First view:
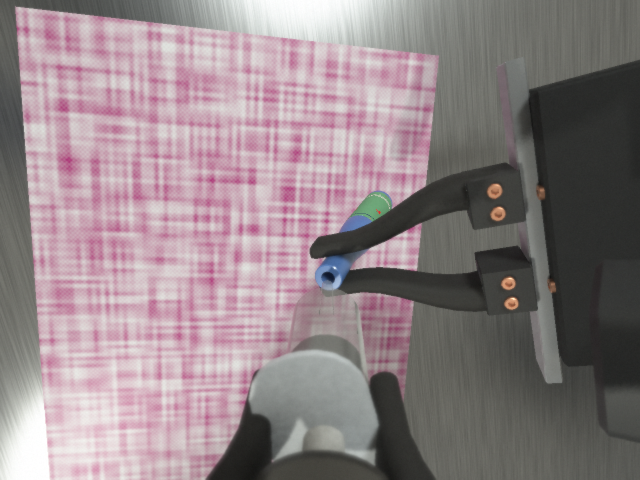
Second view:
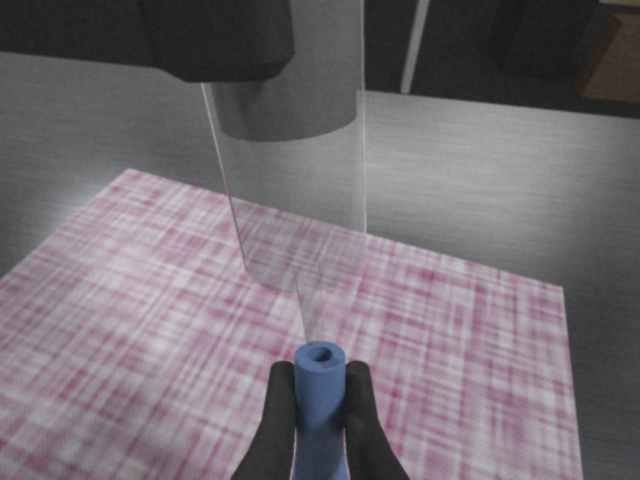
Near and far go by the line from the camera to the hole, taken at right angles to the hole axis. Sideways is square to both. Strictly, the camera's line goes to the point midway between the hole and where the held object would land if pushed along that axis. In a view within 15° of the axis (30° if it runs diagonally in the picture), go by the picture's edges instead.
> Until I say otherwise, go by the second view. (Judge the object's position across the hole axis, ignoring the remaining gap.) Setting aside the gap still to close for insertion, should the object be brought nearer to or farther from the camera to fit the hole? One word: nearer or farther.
farther

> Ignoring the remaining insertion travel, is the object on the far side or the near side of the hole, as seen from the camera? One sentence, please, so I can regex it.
It is on the near side.

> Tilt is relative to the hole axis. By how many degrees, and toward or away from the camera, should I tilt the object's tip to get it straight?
15.6 degrees, toward the camera.

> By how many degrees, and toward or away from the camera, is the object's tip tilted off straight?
15.6 degrees, away from the camera.

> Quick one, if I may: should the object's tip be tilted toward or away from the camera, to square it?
Toward

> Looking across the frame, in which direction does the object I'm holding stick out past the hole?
To the left.

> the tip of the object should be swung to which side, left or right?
left

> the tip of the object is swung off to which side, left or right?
right

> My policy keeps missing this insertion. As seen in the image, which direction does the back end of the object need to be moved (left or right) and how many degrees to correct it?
Right, 4.5 degrees
